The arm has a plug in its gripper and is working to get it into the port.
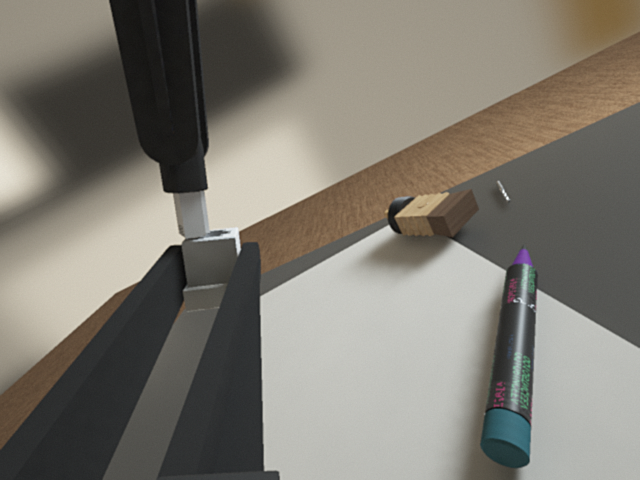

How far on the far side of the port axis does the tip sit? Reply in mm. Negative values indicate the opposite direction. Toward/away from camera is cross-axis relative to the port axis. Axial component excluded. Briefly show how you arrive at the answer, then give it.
Tip at (192, 235), port at (211, 233)
Gap along the axis ≈ 0.8 mm
Pushed straight in, it lands at (192, 237)
Its miss has a component of 1.1 px towards the camera
Scale that way ≈ 0.51 px/mm
Offset = 1.1 / 0.51 = 2.2 mm
So: -2.2
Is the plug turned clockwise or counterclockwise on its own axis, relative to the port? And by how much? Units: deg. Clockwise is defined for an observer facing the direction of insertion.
counterclockwise, 21°
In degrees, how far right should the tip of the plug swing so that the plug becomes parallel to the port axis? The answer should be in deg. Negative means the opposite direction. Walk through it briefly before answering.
Tip at (192, 235)
20 mm back along its center line: (183, 176)
If it were straight, that would be at (183, 176)
The difference has a component of 0.0 px left
At about 3.22 px/mm, that's 0.0 / 3.22 = 0.0 mm
Its back end leans asin(0.0 / 20) = 0° that way
So: 0
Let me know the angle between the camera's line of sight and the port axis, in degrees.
80°
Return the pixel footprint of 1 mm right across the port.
2.9
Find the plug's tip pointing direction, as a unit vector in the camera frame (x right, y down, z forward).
[0.06, 0.97, 0.22]
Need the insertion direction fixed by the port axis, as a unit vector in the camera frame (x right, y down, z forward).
[0.06, 0.97, 0.22]
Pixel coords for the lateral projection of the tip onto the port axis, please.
(211, 231)
